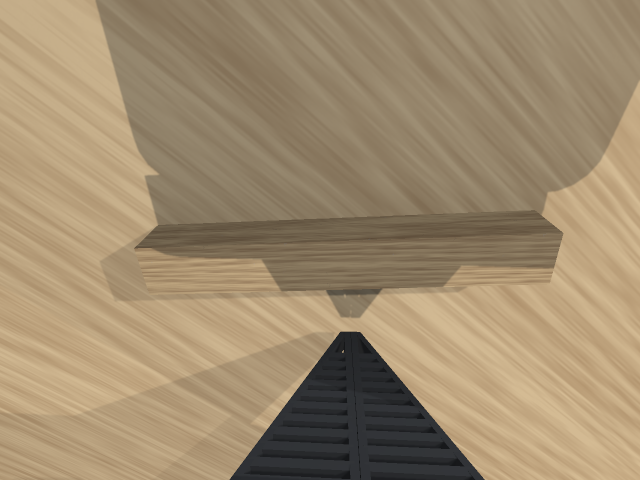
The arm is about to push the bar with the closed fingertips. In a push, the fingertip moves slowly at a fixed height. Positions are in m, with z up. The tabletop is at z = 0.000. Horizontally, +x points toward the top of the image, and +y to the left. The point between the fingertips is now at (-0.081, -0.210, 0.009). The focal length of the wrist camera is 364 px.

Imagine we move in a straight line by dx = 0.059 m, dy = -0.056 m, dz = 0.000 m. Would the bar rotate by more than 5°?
Yes.

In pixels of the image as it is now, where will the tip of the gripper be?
(504, 222)

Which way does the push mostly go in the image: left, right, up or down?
right

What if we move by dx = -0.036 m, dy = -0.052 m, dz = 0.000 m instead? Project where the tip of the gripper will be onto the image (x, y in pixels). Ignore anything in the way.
(451, 397)

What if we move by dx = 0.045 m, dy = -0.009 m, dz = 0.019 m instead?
(383, 280)

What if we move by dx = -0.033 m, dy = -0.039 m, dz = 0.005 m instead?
(428, 400)

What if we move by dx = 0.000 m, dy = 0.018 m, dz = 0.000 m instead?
(310, 337)
